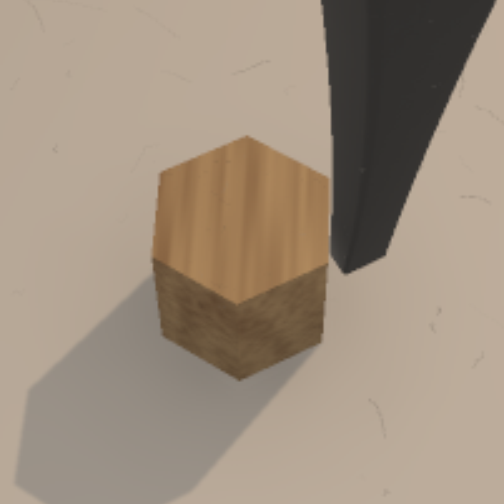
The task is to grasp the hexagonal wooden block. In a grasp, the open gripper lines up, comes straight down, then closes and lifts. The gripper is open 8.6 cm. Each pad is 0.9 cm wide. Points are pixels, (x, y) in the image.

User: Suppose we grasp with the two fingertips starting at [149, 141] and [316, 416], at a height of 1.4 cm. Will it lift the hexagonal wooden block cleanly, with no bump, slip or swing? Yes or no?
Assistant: Yes
